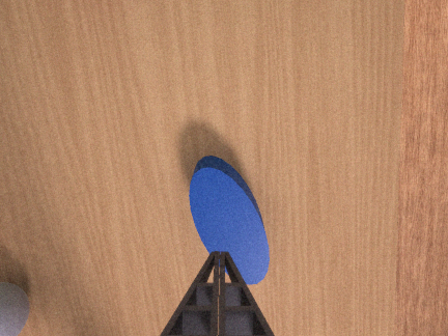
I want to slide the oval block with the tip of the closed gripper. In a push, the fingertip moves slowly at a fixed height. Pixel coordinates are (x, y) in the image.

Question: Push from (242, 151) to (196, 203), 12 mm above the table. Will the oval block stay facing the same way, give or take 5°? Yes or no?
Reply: No
